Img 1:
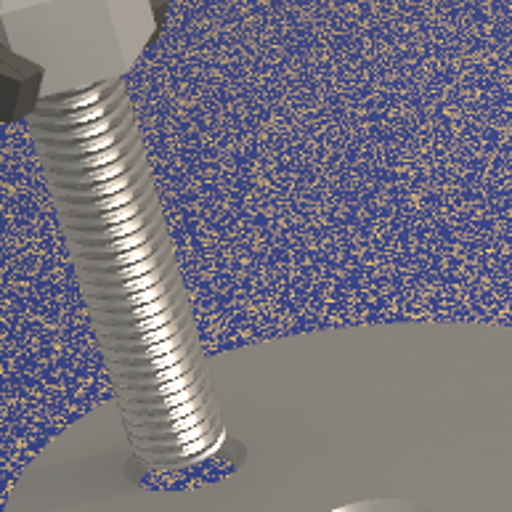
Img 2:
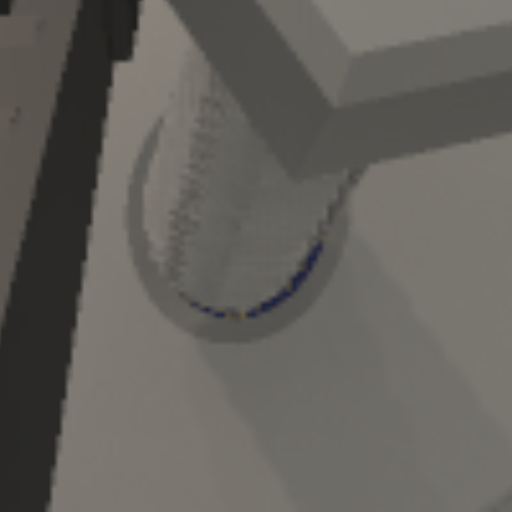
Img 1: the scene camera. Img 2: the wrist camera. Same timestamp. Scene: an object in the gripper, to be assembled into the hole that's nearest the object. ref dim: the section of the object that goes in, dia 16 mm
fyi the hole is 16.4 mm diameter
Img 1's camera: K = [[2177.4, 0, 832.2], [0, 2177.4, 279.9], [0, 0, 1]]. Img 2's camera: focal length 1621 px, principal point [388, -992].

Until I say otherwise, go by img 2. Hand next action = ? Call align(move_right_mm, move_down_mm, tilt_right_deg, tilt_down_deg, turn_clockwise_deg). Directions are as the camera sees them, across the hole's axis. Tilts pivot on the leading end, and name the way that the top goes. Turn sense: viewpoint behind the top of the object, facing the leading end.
align(0.5, -0.8, -10, -1, 0)
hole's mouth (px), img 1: [185, 461]
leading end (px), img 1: [180, 443]
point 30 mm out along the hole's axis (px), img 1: [161, 300]
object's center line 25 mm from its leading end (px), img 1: [143, 323]
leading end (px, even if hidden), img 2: [231, 202]
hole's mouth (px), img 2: [239, 200]
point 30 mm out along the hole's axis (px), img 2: [216, 100]
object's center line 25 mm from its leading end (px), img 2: [267, 127]
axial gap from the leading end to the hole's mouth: 3.0 mm
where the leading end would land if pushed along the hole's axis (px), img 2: [233, 211]
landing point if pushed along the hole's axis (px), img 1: [183, 459]
